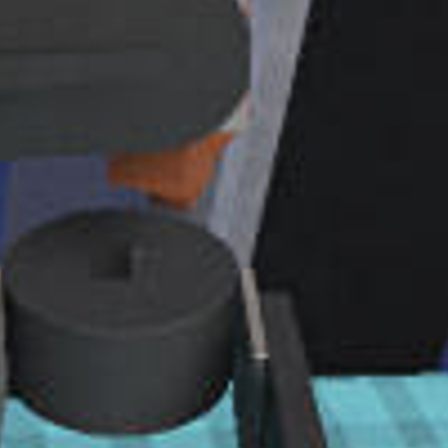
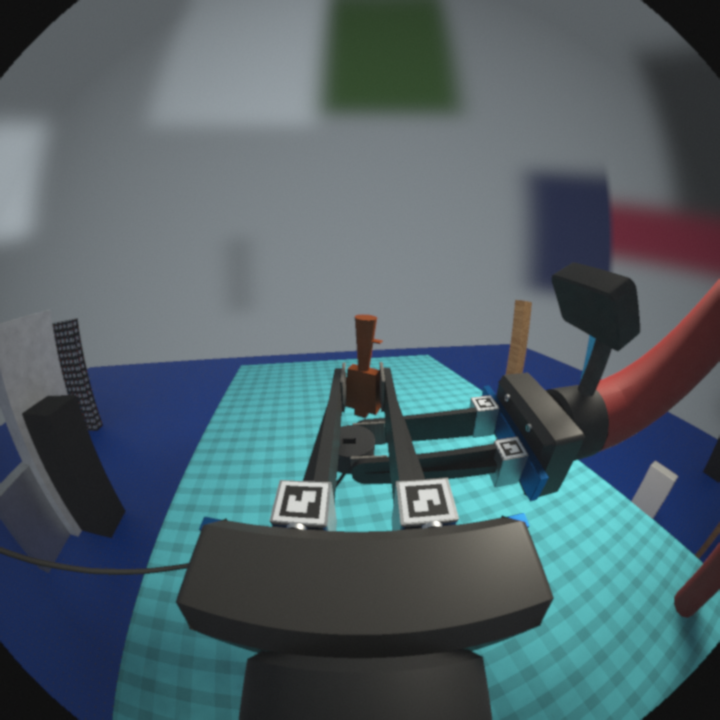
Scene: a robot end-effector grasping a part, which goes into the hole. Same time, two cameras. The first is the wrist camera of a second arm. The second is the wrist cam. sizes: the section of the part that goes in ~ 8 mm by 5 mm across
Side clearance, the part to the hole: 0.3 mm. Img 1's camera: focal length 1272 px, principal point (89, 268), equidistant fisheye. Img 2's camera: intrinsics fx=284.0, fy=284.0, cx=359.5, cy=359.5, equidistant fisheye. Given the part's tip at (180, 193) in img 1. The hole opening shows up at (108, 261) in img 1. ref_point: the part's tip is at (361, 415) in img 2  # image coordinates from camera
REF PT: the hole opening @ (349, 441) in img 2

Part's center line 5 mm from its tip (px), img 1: (181, 156)
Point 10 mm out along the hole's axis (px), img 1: (108, 192)
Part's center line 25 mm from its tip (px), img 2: (363, 379)
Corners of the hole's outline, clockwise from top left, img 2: (342, 438), (356, 438), (355, 444), (341, 444)
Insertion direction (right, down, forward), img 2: [0.01, 0.90, 0.43]
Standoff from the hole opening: 14.0 mm
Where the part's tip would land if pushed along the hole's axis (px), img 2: (361, 432)
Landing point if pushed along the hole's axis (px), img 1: (176, 294)
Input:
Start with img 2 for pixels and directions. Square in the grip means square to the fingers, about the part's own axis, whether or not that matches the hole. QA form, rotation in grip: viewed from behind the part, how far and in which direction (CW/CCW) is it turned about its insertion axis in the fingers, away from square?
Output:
24.2° CW
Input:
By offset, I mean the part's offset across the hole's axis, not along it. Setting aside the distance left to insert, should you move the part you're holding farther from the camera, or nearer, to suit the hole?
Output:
Nearer
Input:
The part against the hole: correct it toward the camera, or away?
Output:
toward the camera
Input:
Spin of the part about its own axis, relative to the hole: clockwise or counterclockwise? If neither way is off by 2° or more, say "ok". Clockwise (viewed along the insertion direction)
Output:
Clockwise
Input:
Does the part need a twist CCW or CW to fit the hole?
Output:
It needs a 24.3° twist CCW.
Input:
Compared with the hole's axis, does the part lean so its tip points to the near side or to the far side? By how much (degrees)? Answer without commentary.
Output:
0.2° to the near side
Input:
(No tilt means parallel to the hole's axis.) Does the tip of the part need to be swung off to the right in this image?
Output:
Yes.
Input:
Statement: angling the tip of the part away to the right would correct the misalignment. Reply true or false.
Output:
true
